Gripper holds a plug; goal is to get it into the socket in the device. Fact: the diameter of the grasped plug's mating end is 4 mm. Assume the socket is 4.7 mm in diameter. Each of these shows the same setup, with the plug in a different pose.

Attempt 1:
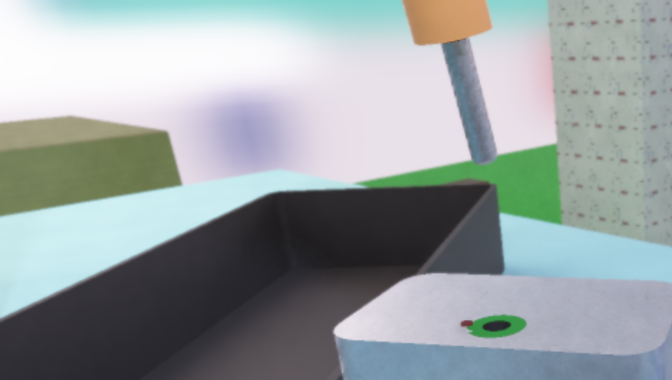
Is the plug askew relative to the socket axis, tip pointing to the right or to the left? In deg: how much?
8.5 deg right
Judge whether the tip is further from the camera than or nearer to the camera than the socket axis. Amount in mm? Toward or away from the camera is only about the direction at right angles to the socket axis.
1.7 mm further
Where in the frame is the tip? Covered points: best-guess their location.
(485, 161)

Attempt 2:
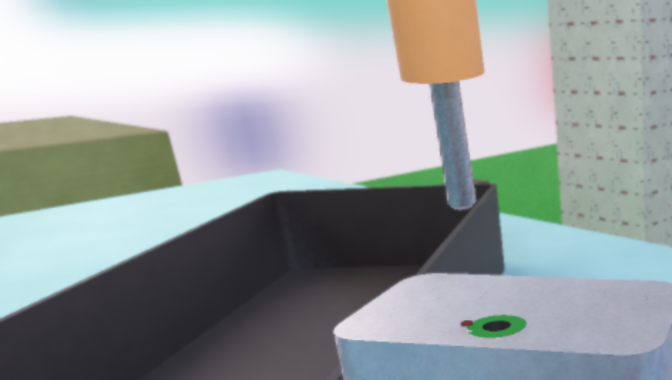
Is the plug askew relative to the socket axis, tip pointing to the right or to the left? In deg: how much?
1.6 deg right
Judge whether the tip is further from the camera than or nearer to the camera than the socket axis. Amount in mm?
4.9 mm nearer
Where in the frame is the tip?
(462, 206)

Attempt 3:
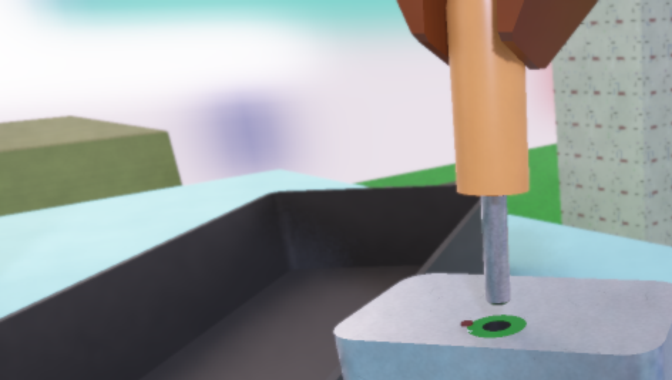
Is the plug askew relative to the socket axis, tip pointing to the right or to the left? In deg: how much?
3.3 deg left
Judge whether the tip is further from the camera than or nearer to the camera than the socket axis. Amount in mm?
1.3 mm further
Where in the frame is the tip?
(498, 302)

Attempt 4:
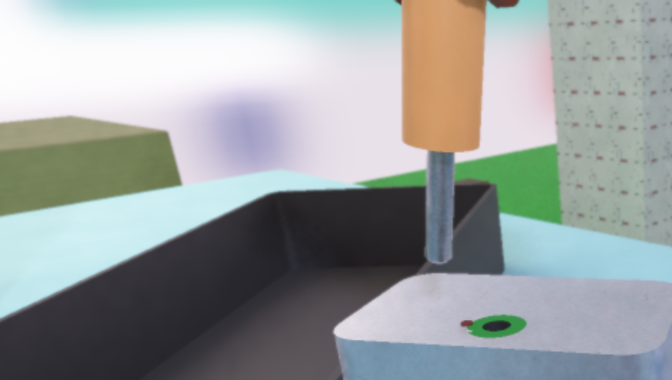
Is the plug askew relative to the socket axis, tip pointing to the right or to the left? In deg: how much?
8.5 deg left
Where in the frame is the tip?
(438, 260)

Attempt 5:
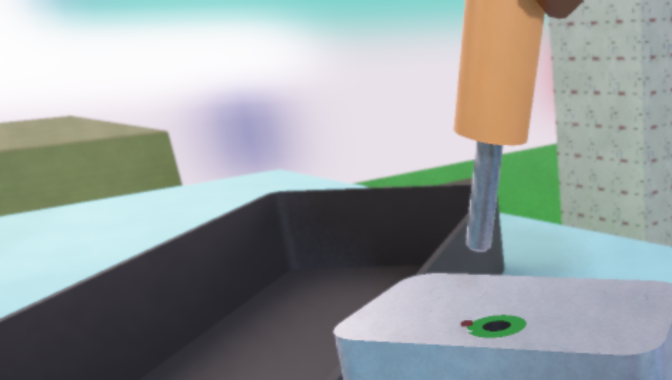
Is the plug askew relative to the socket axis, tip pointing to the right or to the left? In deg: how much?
12.0 deg left
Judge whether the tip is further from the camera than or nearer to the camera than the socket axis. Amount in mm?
3.5 mm further
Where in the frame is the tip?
(477, 248)

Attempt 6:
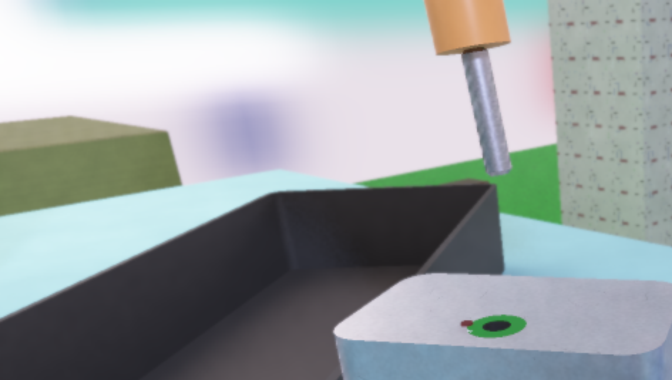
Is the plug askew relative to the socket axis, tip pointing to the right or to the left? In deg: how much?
6.3 deg right
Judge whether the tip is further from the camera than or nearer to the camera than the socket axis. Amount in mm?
2.0 mm further
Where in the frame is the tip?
(499, 174)

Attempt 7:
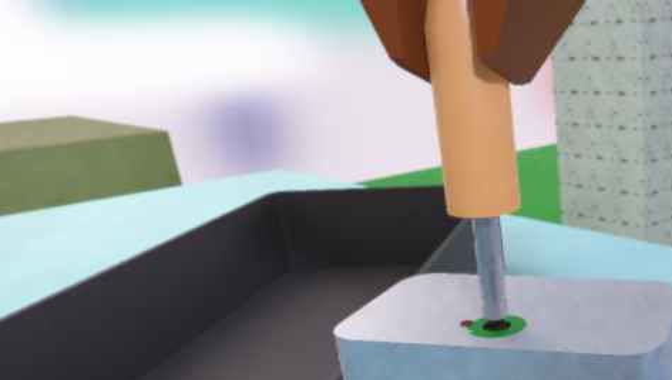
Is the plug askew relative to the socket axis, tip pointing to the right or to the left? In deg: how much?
0.0 deg
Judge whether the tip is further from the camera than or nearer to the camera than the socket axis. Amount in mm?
0.0 mm
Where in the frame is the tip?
(496, 319)
